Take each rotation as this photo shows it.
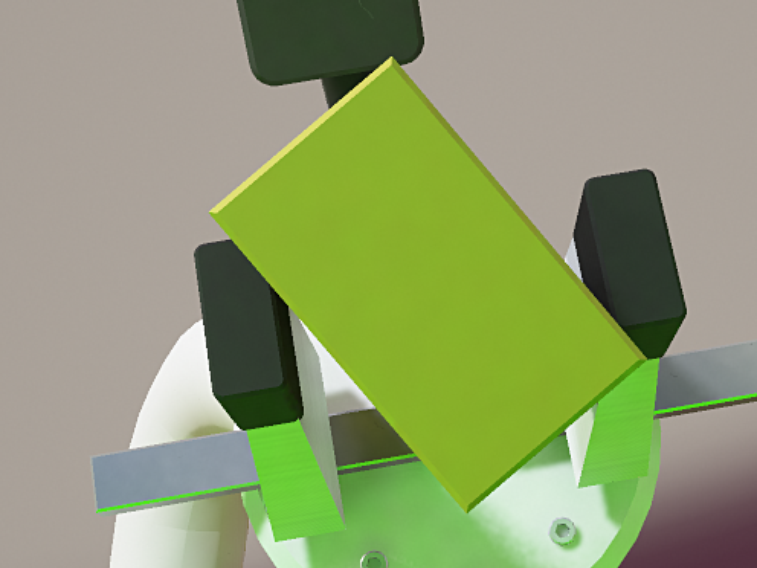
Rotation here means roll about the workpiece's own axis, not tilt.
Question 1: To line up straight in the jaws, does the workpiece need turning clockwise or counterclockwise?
clockwise
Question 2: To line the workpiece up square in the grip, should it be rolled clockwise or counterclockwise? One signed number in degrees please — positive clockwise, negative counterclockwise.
31
